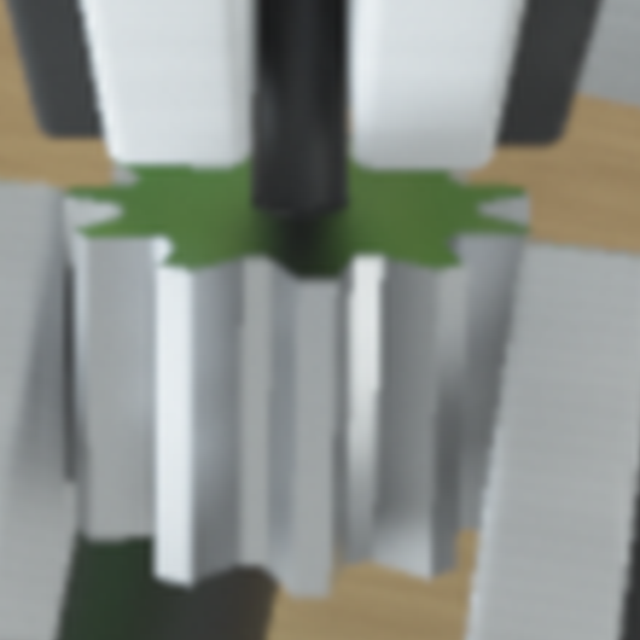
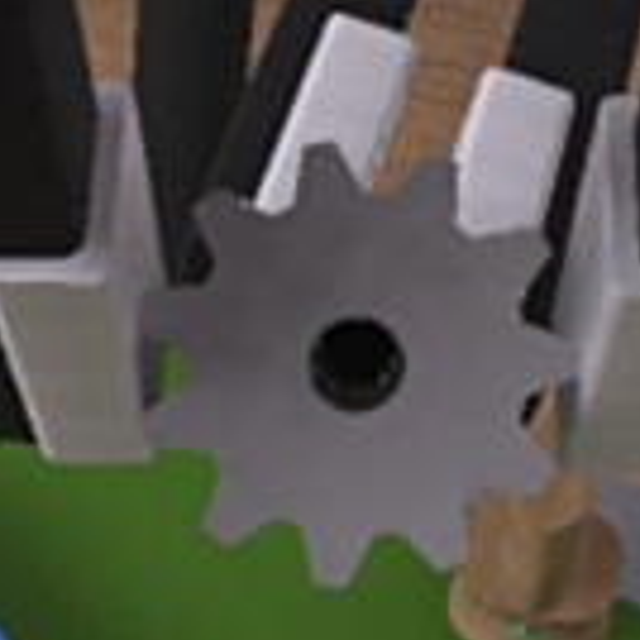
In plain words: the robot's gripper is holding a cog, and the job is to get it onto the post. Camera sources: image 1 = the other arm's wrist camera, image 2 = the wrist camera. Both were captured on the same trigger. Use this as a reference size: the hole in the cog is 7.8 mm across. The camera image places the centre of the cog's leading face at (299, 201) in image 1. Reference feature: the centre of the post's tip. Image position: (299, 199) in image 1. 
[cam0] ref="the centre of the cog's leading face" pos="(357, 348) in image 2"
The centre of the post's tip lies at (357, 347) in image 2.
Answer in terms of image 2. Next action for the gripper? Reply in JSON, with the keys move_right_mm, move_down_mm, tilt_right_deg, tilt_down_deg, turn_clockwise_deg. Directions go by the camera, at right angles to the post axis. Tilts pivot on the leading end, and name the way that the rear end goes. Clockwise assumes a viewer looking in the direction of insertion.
{"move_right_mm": 0.0, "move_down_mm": -0.1, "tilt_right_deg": 0, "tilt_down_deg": 0, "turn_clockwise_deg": 0}
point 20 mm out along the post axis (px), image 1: (295, 445)
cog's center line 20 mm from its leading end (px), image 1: (295, 447)
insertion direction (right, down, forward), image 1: [0.02, -0.98, -0.21]
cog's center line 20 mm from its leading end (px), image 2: (356, 362)
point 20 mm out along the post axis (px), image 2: (356, 361)
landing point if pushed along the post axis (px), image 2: (357, 348)
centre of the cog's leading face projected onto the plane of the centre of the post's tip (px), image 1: (299, 199)
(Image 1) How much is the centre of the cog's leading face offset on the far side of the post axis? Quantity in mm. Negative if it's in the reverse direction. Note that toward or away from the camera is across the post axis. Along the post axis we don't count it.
+0.1
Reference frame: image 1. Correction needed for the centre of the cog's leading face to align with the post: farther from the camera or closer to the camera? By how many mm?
closer, 0.1 mm
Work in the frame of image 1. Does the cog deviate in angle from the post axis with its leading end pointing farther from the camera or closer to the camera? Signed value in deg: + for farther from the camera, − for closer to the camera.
0
